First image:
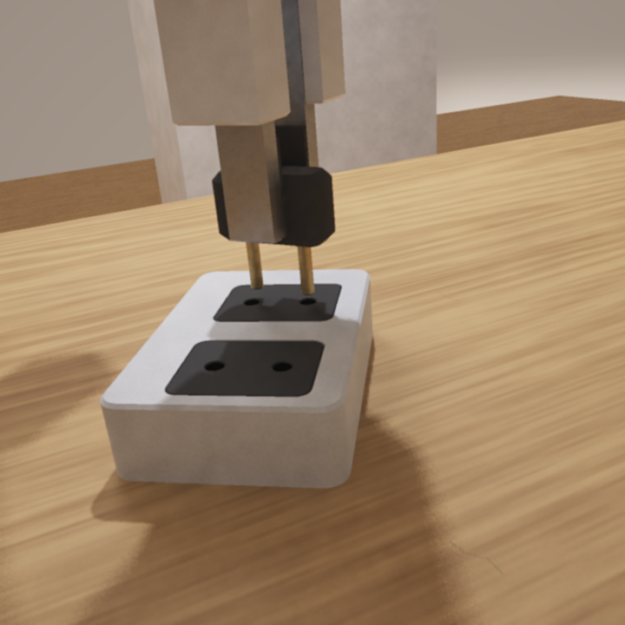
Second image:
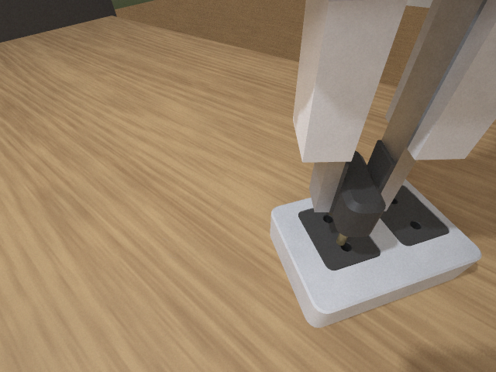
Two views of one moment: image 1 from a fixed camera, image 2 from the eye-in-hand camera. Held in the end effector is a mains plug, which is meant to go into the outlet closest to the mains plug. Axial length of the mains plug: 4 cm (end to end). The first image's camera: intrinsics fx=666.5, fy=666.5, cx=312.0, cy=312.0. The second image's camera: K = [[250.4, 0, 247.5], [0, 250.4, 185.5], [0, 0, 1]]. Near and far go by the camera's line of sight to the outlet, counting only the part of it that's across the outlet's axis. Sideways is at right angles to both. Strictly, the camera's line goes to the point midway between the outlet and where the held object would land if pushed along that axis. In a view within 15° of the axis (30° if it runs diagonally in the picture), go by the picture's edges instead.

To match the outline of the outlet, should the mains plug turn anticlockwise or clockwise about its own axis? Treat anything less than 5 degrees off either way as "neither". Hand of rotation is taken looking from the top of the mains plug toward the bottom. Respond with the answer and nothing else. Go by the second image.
Anticlockwise
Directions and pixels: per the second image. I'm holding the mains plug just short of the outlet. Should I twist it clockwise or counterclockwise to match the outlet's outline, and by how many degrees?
Counterclockwise, 17 degrees.
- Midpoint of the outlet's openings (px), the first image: x=279, y=301
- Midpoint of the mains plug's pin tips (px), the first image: x=282, y=290
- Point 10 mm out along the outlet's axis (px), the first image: x=276, y=273
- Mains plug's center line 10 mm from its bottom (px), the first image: x=279, y=262
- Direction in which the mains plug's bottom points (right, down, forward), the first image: [0.08, 0.91, 0.41]
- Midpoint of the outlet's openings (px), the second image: x=336, y=232
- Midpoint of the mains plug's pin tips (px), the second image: x=335, y=227
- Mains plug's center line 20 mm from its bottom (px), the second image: x=345, y=203
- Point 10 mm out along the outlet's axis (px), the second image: x=341, y=221
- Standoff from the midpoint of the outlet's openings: 3.6 mm
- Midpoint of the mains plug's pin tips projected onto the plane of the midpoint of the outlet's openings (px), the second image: x=334, y=230
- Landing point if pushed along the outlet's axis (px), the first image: x=283, y=300
